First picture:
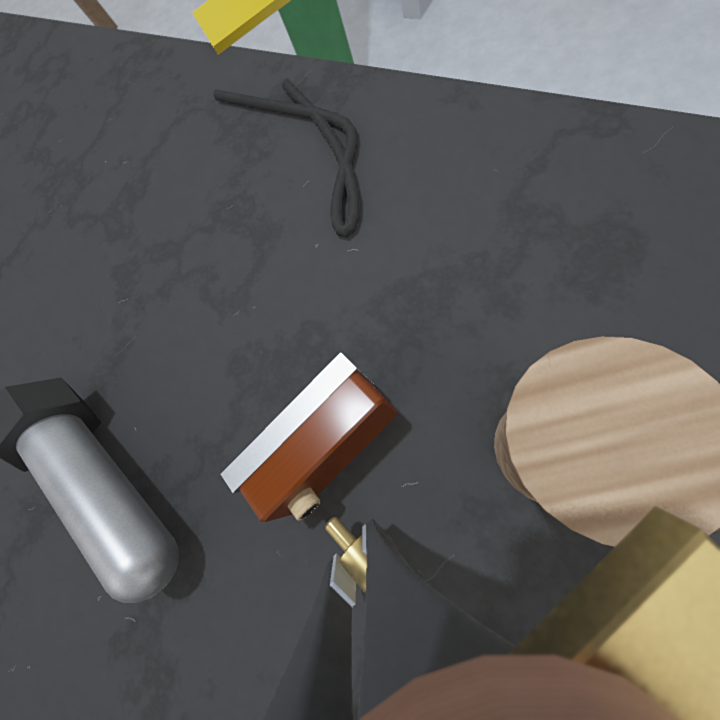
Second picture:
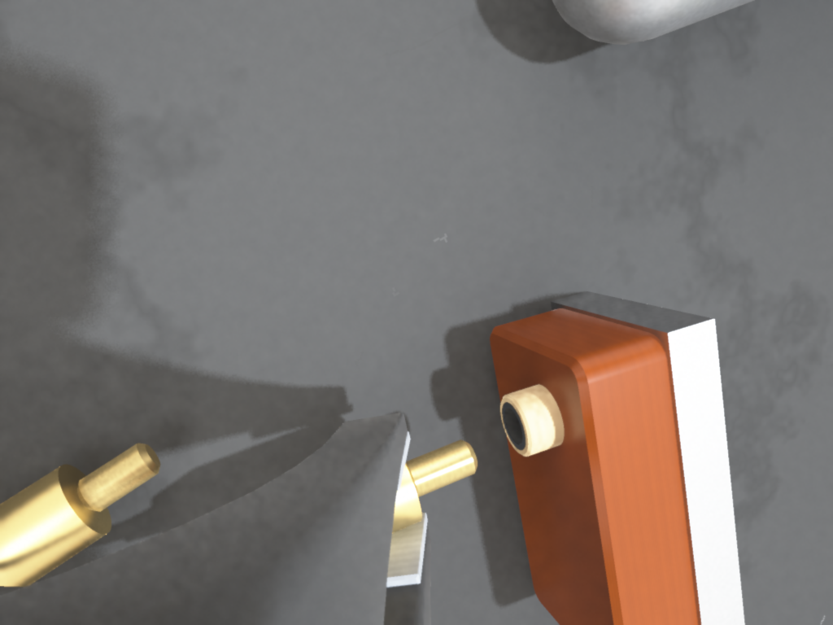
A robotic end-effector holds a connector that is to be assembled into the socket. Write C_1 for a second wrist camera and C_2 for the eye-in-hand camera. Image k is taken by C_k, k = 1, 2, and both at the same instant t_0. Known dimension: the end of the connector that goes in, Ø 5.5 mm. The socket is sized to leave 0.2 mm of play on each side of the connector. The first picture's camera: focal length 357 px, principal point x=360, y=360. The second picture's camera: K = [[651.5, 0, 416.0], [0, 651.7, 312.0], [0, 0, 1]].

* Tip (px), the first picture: x=329, y=521
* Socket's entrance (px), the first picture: x=309, y=511
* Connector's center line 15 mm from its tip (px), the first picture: x=360, y=557
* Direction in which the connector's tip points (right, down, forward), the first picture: [-0.70, -0.60, 0.39]
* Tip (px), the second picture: x=471, y=454
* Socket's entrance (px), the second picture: x=513, y=426
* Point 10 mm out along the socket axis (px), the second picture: x=453, y=445
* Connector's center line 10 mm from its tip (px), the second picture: x=412, y=479
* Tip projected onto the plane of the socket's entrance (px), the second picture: x=512, y=440
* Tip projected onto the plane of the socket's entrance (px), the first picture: x=317, y=504
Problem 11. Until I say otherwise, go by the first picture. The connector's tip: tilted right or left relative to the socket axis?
Left
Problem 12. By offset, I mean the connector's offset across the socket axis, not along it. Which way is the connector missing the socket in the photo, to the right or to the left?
It's missing it to the right.
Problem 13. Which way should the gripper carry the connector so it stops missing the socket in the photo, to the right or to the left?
It should carry it to the left.
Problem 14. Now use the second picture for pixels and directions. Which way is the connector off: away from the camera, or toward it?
away
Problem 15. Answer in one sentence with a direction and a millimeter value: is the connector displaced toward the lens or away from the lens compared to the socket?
It is displaced 2.5 mm away from the lens.
